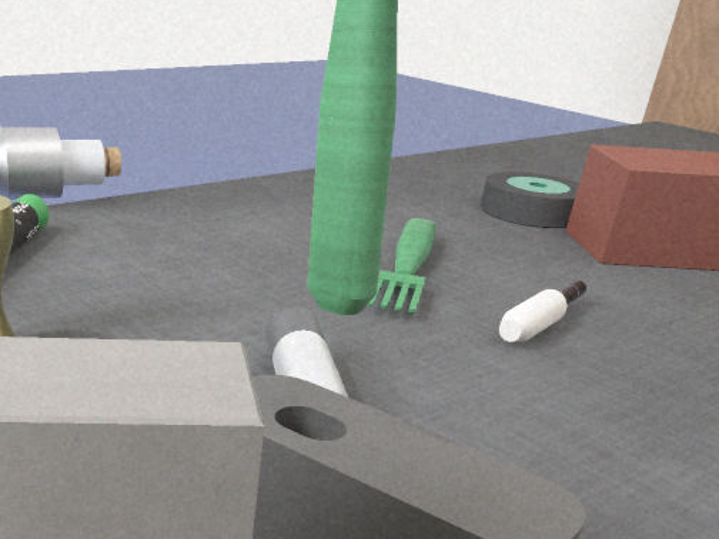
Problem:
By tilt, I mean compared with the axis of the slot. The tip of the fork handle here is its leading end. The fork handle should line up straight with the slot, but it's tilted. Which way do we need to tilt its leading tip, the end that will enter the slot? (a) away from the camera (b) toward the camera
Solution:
a
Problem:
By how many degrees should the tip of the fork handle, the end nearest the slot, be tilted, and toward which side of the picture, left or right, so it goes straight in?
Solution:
3° to the left
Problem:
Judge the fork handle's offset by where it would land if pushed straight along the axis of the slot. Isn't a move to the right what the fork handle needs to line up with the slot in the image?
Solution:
No
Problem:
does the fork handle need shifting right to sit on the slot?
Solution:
no
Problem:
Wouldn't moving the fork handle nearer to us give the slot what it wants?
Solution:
Yes
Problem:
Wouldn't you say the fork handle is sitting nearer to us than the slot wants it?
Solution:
No
